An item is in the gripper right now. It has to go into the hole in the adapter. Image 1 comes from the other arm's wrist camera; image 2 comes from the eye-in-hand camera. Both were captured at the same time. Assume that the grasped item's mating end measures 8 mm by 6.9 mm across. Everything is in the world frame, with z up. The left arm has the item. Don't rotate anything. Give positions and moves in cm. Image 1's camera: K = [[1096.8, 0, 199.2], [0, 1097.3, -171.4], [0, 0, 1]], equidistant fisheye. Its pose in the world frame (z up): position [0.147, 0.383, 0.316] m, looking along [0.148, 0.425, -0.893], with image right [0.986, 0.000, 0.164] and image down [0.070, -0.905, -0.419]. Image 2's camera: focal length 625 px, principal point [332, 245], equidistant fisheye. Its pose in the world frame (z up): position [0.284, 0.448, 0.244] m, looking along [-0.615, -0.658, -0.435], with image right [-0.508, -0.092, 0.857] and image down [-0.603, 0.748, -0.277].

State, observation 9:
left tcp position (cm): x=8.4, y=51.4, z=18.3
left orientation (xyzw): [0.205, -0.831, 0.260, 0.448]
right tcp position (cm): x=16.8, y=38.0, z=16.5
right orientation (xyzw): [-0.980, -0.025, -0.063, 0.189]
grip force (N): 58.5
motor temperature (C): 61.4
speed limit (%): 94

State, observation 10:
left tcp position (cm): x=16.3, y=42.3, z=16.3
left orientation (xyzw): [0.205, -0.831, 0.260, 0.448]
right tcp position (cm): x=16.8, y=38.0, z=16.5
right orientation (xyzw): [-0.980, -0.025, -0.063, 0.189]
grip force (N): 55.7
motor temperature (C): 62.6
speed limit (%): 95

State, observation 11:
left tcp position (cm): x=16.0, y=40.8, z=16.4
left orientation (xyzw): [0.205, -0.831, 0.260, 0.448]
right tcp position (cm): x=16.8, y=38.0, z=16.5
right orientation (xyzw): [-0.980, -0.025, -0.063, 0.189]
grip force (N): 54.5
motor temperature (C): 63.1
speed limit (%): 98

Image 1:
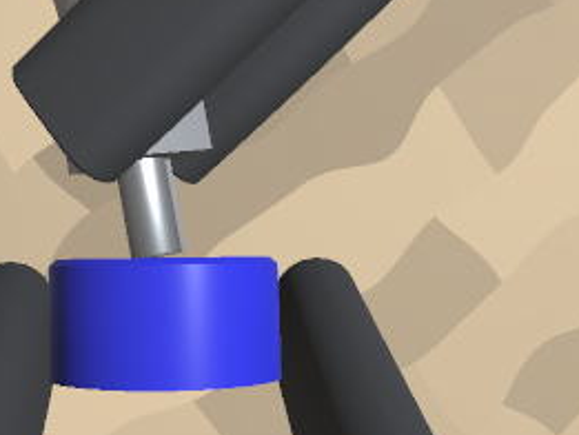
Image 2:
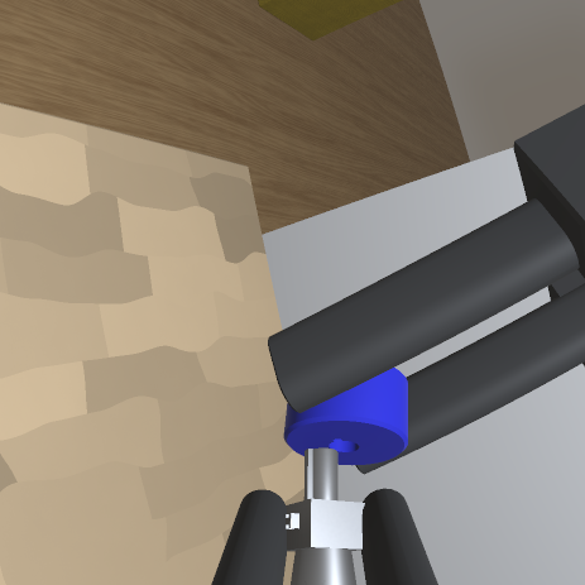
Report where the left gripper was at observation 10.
x=16.3, y=42.3, z=16.3
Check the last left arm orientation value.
[0.205, -0.831, 0.260, 0.448]
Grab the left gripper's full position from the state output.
x=16.0, y=40.8, z=16.4
